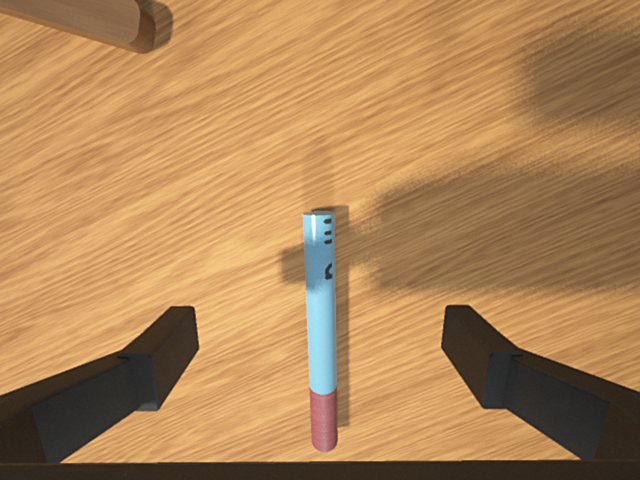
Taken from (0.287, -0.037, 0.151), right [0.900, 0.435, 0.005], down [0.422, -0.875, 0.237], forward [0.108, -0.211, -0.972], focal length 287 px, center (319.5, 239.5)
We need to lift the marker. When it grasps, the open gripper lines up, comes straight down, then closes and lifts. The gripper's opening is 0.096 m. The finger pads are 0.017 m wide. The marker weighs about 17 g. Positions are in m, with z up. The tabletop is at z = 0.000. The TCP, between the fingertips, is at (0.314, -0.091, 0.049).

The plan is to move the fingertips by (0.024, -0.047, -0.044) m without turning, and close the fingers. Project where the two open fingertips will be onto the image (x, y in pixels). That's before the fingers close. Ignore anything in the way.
(239, 368) and (403, 367)

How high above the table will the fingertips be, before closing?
0.005 m

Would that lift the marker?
Yes

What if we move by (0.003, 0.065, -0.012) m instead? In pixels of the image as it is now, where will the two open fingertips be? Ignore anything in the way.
(275, 178) and (523, 178)

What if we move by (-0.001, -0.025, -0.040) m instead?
(209, 325) and (385, 324)

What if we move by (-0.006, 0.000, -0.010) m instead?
(194, 310) and (420, 309)

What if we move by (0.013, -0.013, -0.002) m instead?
(219, 363) and (452, 362)

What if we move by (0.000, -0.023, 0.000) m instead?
(178, 373) and (413, 371)
